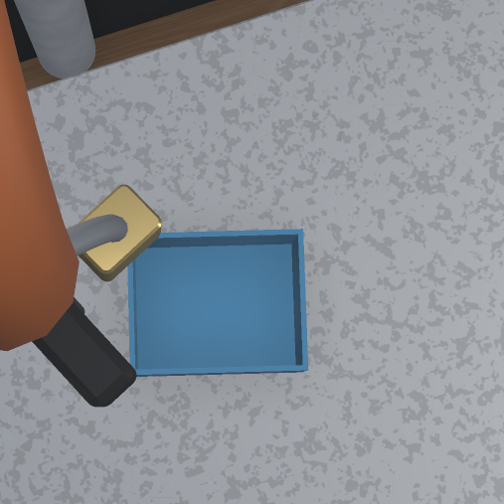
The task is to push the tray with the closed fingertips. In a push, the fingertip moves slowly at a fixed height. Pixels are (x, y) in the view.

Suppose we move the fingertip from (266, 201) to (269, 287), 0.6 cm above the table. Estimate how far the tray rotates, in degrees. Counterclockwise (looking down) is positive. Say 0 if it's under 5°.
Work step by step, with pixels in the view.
In the view, it goes mostly down.
The center of mass is at (215, 305).
The push's line passes right of the center of mass.
Pushing down, right of the center of mass, turns it clockwise.
Answer: -28
